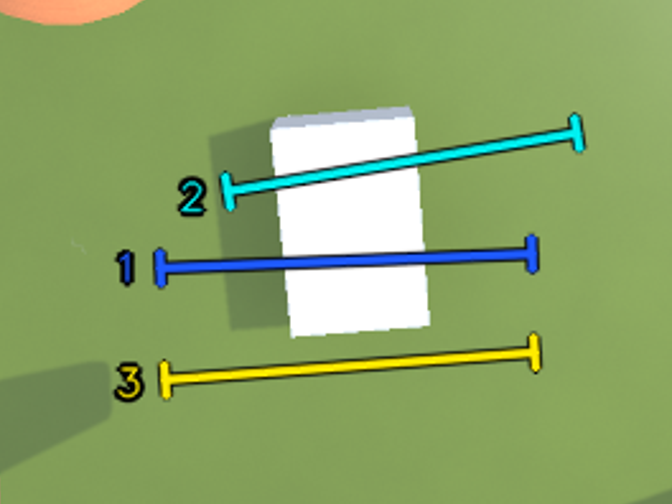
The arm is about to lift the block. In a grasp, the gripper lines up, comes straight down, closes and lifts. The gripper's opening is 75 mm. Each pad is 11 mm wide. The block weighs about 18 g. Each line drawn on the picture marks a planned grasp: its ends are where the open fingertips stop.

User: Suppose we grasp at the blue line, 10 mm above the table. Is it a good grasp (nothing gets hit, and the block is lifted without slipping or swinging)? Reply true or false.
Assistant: true
